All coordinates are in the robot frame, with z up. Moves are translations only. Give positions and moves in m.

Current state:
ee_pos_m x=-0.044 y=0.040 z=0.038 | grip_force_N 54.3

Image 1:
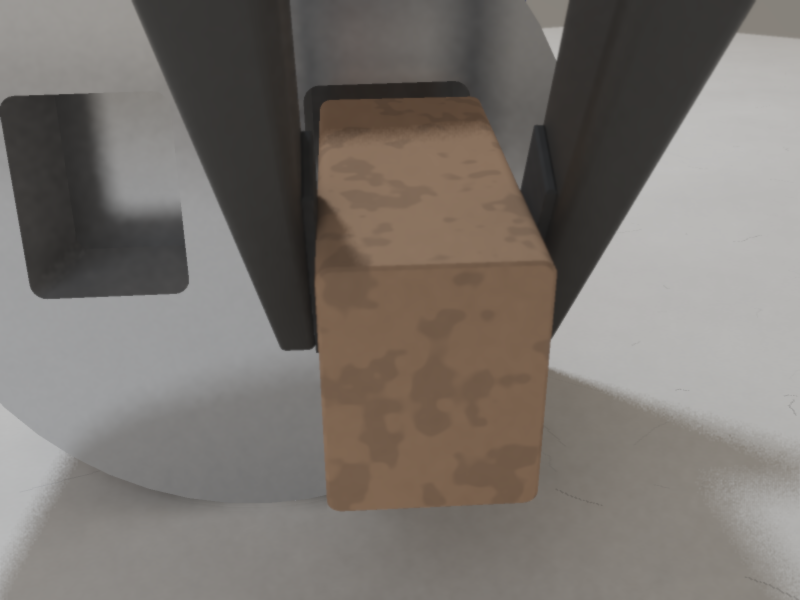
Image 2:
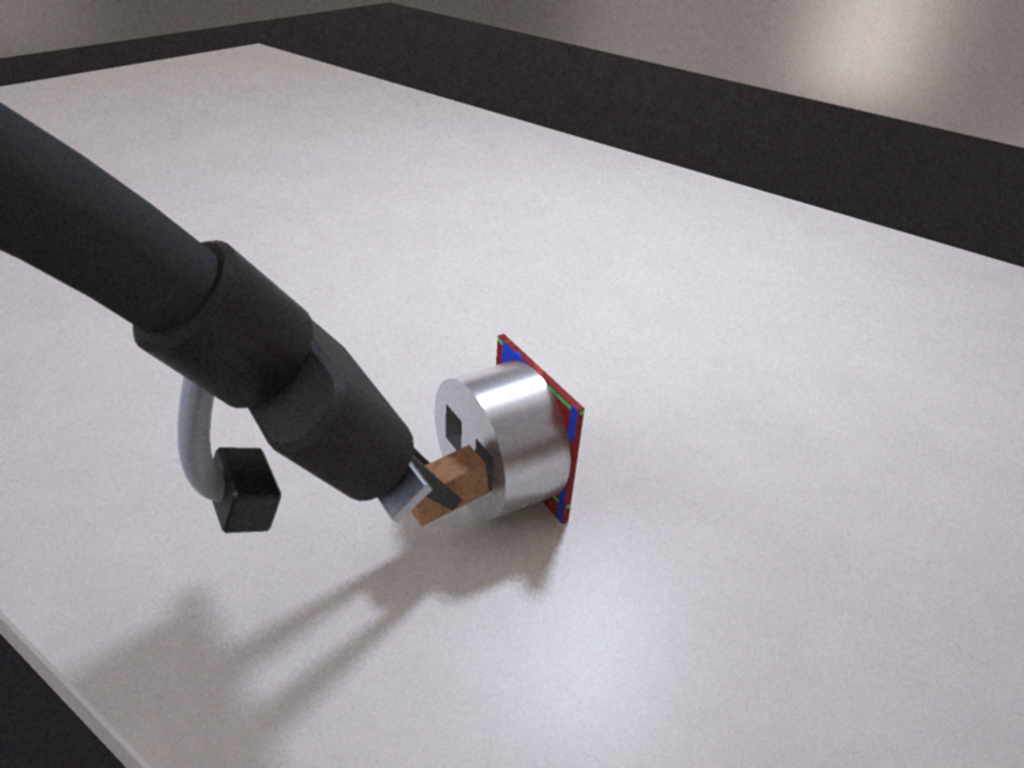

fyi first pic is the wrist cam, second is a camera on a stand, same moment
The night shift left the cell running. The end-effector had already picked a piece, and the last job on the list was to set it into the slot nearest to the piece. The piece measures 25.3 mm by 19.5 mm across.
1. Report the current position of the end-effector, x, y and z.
x=-0.044 y=0.040 z=0.038
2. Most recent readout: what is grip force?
54.3 N
